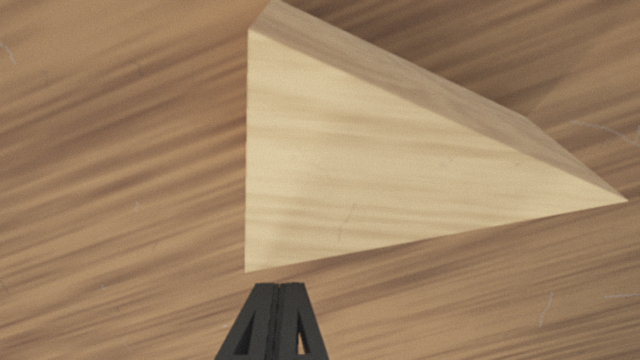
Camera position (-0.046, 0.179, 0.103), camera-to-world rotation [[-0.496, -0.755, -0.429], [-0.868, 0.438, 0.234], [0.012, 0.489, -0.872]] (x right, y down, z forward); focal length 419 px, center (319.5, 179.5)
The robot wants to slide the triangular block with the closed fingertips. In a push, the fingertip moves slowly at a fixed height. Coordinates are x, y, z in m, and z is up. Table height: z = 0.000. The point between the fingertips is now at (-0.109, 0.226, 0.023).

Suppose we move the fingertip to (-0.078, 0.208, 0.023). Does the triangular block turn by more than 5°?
Yes.
